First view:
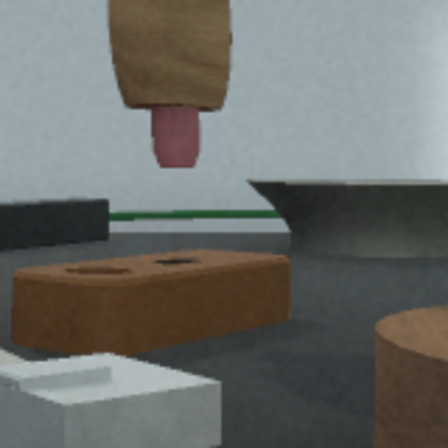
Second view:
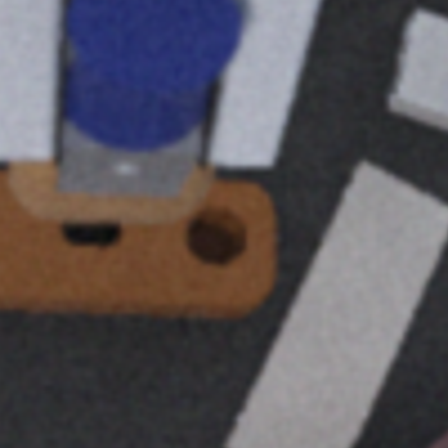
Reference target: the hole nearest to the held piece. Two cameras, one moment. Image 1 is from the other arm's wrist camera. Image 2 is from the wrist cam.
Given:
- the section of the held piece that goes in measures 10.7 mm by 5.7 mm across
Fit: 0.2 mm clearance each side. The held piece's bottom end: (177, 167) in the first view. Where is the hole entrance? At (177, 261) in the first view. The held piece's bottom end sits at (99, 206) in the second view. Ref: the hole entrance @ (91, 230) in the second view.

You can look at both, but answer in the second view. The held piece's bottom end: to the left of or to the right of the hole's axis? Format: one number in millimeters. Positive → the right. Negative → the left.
0
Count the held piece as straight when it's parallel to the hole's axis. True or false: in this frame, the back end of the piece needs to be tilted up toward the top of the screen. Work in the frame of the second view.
True
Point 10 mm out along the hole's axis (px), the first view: (177, 205)
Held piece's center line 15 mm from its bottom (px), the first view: (174, 84)
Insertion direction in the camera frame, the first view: [0.00, 1.00, 0.01]
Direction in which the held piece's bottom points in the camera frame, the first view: [0.03, 1.00, -0.05]
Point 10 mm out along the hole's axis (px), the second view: (95, 216)
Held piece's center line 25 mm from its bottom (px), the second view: (109, 174)
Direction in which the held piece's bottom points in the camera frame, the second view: [-0.03, 0.01, 1.00]
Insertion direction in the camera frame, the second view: [-0.05, 0.08, 1.00]
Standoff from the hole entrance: 17 mm
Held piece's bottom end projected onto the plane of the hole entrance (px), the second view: (91, 231)
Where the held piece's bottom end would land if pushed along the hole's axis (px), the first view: (176, 261)
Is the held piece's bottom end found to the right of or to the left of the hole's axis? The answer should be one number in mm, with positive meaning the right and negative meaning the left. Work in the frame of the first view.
0
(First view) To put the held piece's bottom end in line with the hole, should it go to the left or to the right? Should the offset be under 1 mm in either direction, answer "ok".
ok
